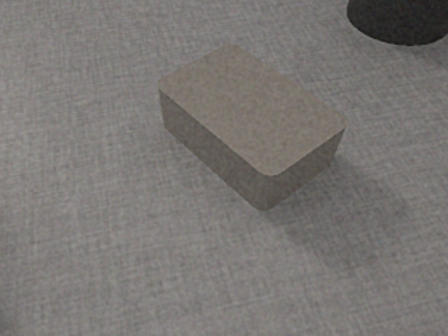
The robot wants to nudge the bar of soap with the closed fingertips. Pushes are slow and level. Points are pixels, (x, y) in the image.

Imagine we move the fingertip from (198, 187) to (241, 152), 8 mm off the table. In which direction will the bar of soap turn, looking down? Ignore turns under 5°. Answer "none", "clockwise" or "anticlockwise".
anticlockwise
